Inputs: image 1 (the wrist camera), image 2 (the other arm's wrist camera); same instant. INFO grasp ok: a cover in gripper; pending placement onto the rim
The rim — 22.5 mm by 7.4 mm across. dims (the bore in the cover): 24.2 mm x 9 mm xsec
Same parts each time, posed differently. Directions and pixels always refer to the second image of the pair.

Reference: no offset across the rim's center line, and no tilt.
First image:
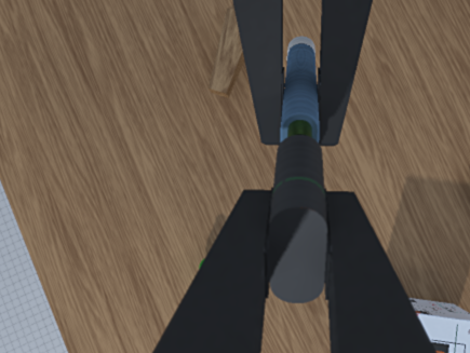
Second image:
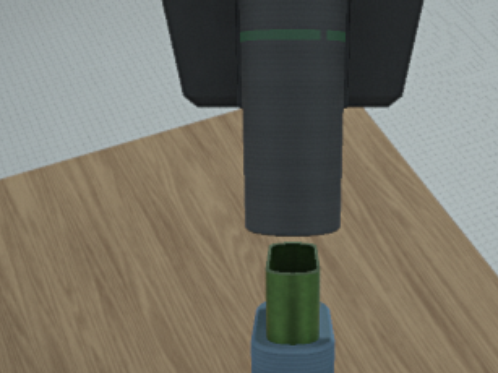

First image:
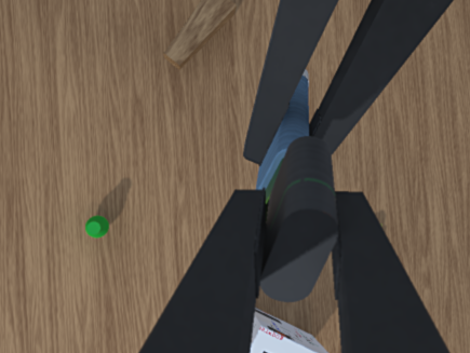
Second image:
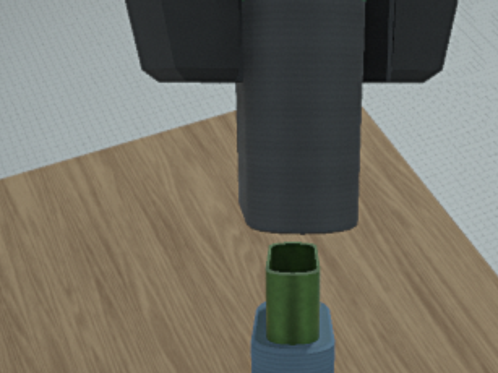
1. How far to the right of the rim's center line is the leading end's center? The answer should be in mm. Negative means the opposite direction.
+0.1

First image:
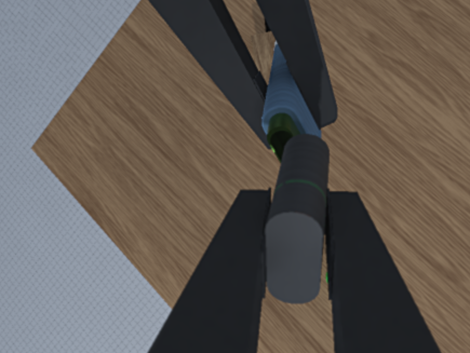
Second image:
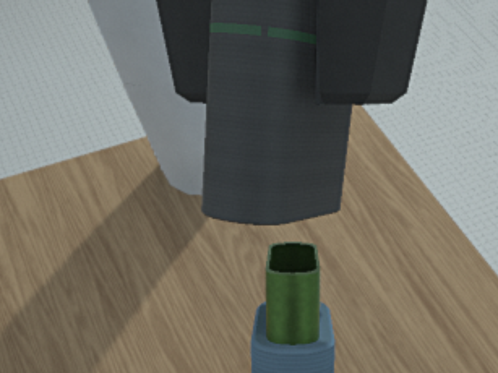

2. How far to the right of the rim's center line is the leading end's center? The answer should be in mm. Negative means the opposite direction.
-2.5
